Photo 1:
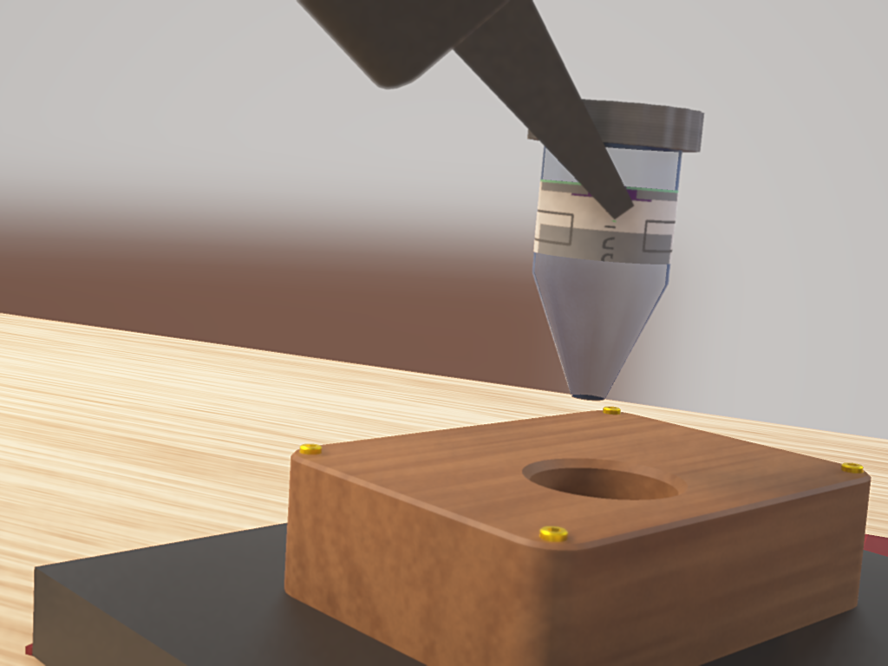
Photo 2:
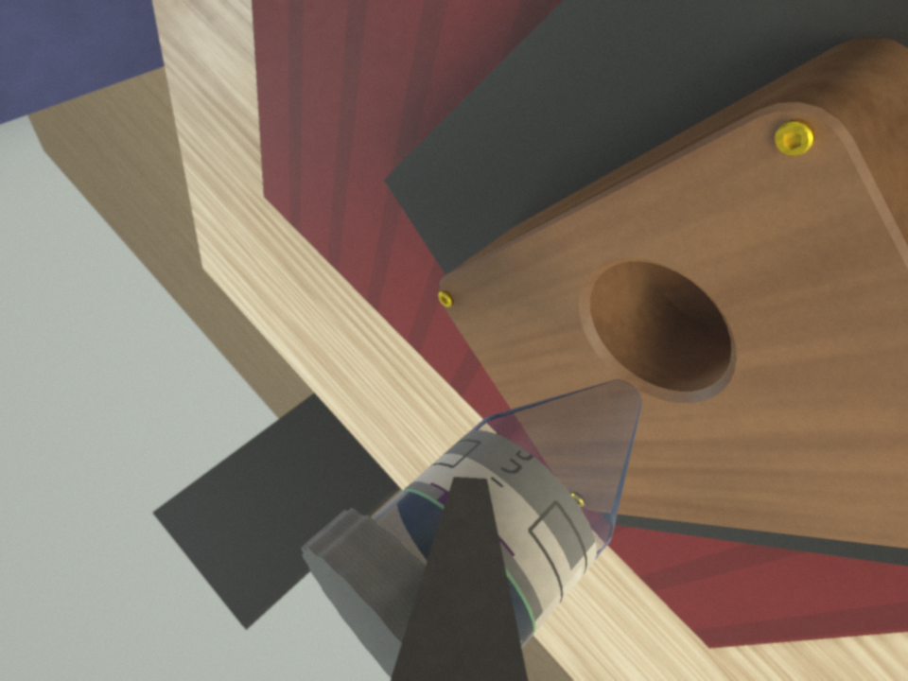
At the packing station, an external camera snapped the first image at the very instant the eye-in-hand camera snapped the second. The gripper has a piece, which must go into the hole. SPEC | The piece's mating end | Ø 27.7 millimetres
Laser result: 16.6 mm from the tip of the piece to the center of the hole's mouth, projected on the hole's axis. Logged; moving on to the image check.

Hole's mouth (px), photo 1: (604, 477)
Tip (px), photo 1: (588, 397)
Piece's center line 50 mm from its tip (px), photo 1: (612, 153)
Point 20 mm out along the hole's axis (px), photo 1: (611, 383)
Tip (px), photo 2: (625, 394)
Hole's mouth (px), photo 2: (650, 333)
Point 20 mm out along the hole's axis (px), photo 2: (593, 392)
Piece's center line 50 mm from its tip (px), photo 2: (430, 596)
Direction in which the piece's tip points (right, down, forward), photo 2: [0.70, -0.54, 0.48]
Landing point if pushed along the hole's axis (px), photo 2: (671, 344)
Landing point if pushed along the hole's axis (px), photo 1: (581, 476)

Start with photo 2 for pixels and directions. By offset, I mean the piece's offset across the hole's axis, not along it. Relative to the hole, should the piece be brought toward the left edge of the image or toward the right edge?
It should be brought toward the left edge.

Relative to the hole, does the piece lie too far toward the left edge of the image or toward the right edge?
It lies too far toward the right edge.

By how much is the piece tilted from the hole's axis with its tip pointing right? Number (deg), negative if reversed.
1

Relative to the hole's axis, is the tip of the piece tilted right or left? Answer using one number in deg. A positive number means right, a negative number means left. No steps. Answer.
1

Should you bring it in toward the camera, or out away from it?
Out away from it
